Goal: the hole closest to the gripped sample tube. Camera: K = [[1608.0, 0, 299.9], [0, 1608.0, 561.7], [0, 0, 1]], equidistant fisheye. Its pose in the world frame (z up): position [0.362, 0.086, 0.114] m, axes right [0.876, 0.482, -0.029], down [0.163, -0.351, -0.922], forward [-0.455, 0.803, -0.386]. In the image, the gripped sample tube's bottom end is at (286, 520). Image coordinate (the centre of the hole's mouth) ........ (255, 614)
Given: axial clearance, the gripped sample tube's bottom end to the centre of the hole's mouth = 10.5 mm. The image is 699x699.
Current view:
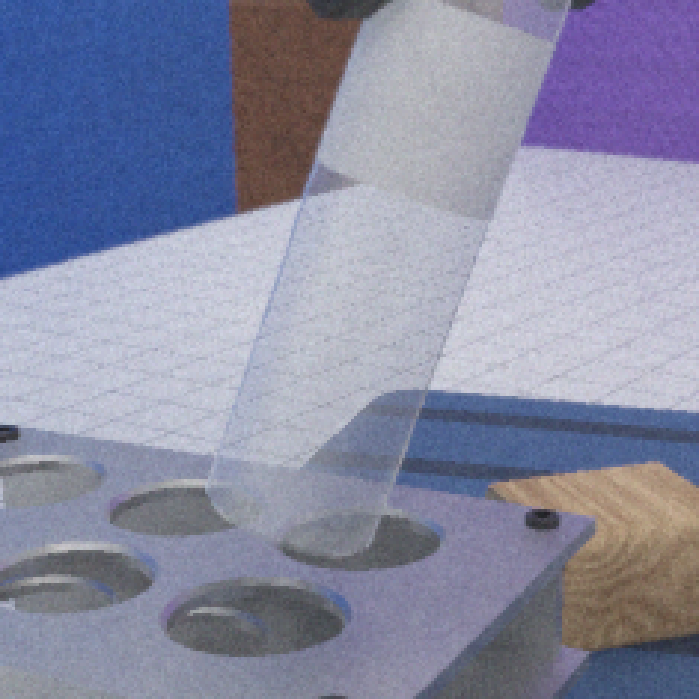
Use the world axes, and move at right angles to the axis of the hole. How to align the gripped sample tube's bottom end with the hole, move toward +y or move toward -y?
-y
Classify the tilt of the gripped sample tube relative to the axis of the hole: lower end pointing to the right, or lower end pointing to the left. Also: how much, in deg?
20.1° left
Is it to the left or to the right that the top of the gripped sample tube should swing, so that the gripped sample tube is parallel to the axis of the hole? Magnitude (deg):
20.1° left
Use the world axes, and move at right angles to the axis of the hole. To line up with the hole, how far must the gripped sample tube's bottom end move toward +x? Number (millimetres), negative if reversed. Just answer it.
-2.2
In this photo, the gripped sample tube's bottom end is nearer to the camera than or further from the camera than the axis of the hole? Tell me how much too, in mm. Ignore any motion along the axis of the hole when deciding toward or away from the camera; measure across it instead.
2.3 mm further
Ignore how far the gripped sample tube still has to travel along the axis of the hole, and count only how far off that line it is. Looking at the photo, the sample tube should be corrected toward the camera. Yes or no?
Yes
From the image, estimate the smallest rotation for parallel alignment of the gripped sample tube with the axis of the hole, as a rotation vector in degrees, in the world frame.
[10, -17, 0]
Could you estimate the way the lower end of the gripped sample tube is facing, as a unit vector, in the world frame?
[-0.29, -0.18, -0.94]
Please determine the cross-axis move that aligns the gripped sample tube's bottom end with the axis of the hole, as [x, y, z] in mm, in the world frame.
[-2.2, -4.0, 0.0]
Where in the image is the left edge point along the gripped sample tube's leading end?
(211, 497)
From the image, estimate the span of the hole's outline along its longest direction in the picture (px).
179
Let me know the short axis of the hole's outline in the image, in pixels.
74
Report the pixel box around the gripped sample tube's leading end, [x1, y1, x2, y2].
[212, 485, 360, 557]
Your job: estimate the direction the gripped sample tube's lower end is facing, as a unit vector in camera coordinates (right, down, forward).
[-0.32, 0.88, 0.35]
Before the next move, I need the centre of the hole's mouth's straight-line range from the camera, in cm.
18.3 cm
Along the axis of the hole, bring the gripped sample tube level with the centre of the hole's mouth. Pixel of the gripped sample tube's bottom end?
(289, 605)
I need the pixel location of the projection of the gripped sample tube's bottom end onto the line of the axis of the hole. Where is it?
(251, 529)
